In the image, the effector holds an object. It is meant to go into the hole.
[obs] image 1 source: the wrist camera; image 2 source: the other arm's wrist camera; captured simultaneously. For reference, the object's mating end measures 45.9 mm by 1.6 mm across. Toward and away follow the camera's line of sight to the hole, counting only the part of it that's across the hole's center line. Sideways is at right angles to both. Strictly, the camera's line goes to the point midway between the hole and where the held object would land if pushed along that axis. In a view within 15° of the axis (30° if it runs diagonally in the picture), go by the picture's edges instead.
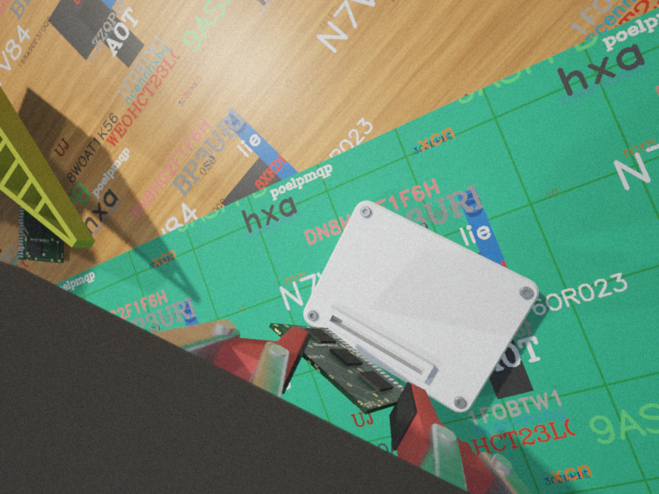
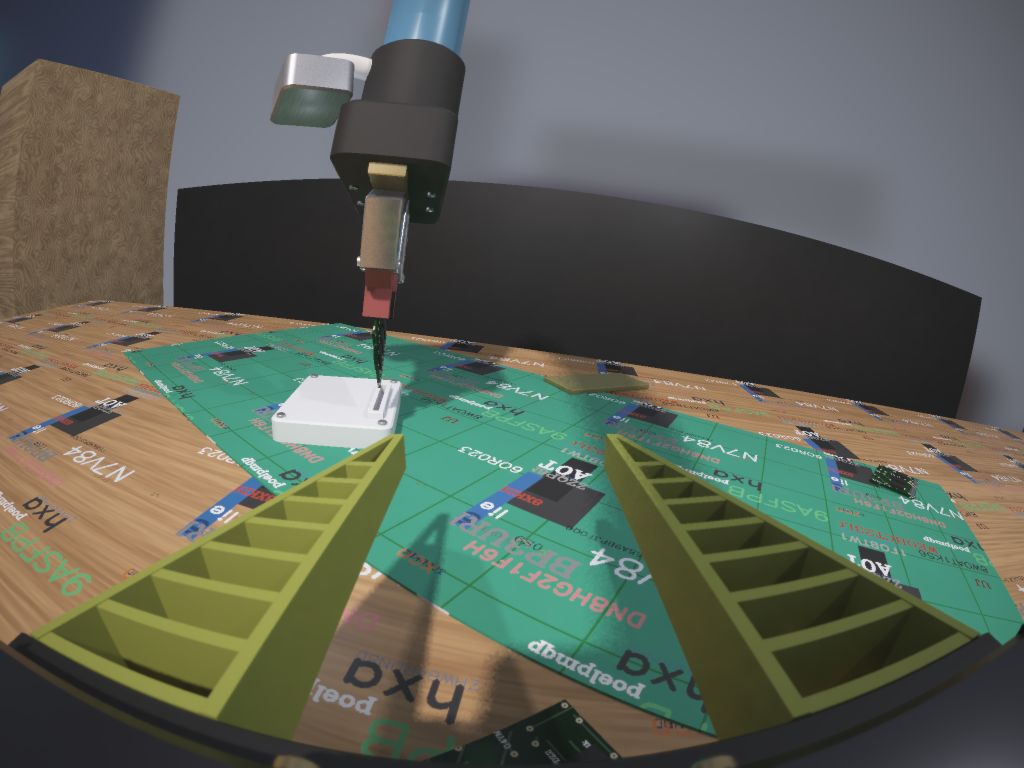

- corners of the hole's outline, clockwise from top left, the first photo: [332, 314], [425, 368], [421, 375], [329, 320]
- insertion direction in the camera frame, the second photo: [-0.11, 0.96, 0.27]

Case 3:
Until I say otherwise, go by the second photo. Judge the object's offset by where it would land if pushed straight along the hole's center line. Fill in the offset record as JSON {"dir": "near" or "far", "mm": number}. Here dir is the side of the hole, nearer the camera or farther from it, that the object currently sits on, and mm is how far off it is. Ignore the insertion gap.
{"dir": "near", "mm": 1}

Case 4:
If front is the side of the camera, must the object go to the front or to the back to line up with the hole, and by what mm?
To the back, 1 mm.

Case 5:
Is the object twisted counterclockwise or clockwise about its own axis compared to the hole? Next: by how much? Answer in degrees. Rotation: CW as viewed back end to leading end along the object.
counterclockwise, 1°
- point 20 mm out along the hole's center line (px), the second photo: [381, 363]
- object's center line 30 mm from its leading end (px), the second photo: [378, 317]

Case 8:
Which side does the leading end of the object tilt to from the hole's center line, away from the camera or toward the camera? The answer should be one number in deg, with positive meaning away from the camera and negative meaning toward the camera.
25

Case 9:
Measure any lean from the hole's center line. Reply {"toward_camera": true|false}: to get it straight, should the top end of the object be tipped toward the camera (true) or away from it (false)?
{"toward_camera": false}
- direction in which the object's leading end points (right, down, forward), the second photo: [-0.09, 0.75, 0.66]

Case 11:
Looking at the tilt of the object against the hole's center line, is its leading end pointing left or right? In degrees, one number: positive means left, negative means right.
-6

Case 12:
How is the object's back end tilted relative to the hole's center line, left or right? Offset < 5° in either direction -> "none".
left
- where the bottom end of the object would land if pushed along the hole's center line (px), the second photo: [381, 397]
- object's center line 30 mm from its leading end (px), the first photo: [323, 362]
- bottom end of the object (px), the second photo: [382, 361]
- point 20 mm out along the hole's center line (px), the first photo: [369, 358]
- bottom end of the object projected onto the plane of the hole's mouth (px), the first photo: [373, 344]
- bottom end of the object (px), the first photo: [366, 360]
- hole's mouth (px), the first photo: [375, 344]
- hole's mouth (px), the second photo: [380, 396]

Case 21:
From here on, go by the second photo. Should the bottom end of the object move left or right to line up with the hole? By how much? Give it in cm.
0.0 cm

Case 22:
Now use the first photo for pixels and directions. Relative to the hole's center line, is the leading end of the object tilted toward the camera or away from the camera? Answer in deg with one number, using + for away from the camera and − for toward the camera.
7

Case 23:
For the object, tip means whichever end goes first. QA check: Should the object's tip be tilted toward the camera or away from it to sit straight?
The tip should be tilted 7° toward the camera.
